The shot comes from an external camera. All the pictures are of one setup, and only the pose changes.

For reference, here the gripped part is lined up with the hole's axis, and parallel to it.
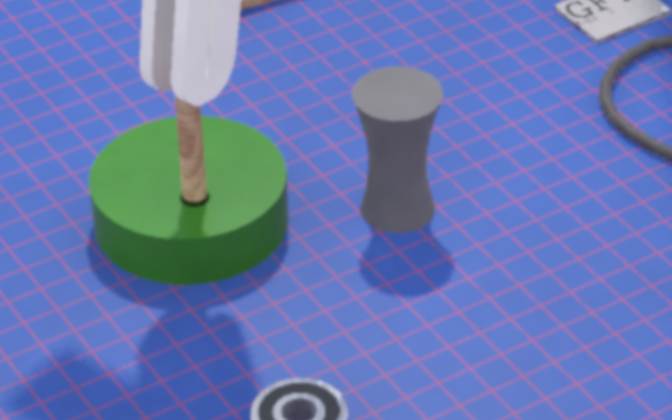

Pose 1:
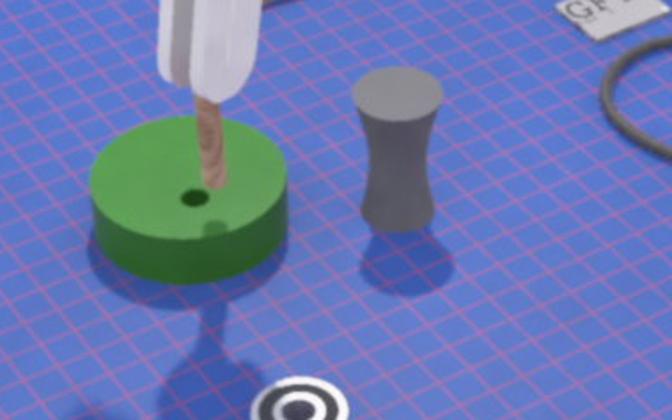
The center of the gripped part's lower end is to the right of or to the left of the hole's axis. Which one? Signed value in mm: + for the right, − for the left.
6.2
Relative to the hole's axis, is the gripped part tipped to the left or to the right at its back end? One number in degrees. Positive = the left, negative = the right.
1
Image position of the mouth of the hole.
[195, 197]
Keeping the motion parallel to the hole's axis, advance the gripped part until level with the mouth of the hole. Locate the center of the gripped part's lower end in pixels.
[217, 211]
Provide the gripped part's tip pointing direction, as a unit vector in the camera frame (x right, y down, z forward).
[0.01, 0.65, 0.76]

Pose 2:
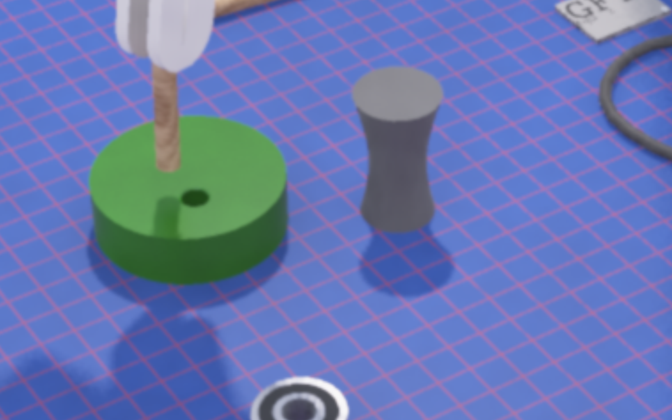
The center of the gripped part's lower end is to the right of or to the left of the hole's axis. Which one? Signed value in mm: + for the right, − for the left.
-7.0
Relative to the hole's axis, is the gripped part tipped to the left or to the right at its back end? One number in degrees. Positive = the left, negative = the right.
-2
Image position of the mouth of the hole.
[195, 197]
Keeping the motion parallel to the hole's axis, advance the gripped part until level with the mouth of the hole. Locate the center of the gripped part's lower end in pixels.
[170, 191]
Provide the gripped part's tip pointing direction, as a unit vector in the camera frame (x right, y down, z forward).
[-0.03, 0.77, 0.64]

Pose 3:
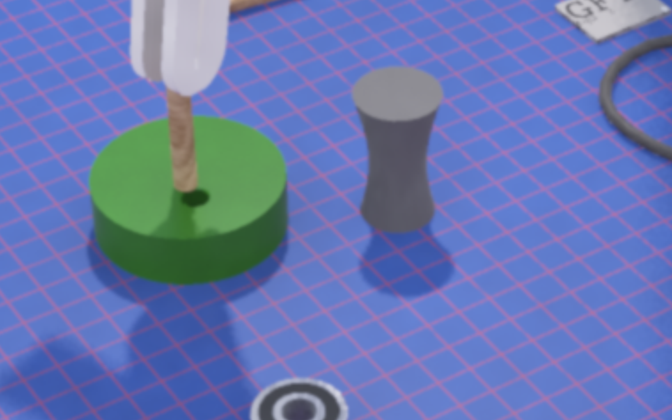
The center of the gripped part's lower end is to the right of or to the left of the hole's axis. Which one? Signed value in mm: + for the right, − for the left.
-2.4
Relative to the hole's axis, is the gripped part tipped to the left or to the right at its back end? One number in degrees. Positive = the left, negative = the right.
0
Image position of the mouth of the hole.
[195, 197]
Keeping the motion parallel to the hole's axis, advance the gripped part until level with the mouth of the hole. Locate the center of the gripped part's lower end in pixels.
[186, 186]
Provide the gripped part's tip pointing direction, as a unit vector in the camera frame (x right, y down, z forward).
[0.00, 0.74, 0.67]

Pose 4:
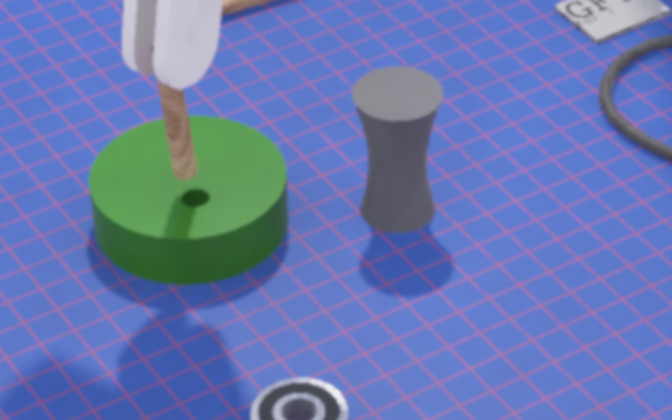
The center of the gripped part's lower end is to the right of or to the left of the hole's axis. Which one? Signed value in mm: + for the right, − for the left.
-2.2
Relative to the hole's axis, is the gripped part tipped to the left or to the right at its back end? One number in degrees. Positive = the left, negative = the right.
4
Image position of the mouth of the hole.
[195, 197]
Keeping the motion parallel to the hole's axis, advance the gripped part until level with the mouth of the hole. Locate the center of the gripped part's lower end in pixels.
[187, 191]
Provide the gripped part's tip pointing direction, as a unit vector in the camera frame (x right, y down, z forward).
[0.06, 0.69, 0.72]

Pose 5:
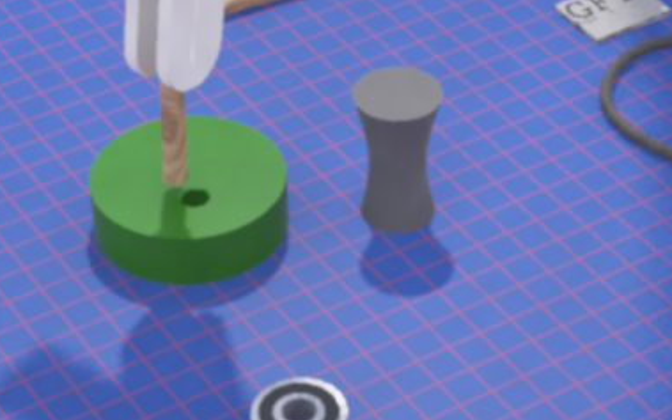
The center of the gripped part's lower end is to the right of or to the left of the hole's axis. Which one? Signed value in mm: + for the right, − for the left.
-5.3
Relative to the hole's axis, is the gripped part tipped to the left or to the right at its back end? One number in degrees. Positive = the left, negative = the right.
-2
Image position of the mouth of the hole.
[195, 197]
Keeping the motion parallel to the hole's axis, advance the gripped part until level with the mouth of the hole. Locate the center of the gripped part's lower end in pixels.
[176, 189]
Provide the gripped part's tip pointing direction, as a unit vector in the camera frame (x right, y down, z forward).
[-0.04, 0.73, 0.68]

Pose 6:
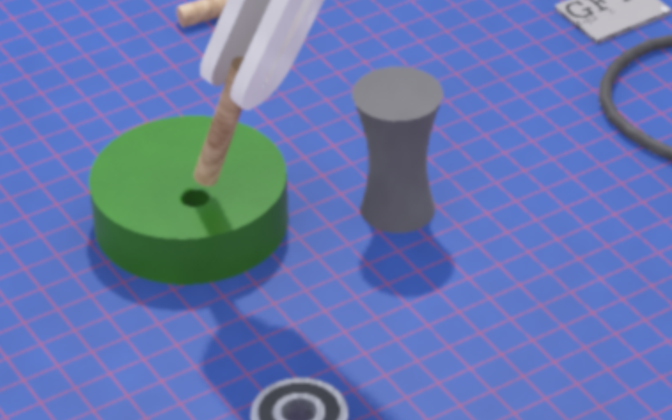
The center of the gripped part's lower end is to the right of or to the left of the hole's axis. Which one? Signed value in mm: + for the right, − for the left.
3.6
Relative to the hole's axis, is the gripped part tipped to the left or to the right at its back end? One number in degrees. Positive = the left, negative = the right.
-16
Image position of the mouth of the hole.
[195, 197]
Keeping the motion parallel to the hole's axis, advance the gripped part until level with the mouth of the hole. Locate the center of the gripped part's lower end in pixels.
[207, 194]
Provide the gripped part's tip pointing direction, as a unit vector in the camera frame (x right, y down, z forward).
[-0.29, 0.62, 0.73]

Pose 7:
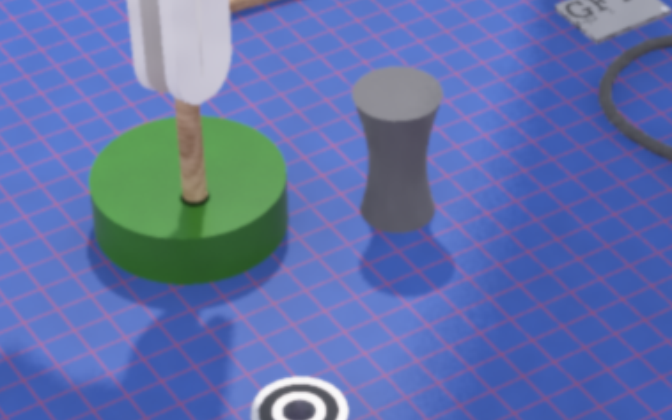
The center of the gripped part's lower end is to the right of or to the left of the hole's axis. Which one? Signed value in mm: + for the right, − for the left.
0.1
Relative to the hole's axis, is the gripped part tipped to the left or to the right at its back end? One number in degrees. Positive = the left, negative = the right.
0
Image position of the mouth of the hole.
[195, 197]
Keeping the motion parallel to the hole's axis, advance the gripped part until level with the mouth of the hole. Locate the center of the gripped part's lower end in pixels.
[195, 197]
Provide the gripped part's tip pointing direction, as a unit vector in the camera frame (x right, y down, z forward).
[0.01, 0.75, 0.66]
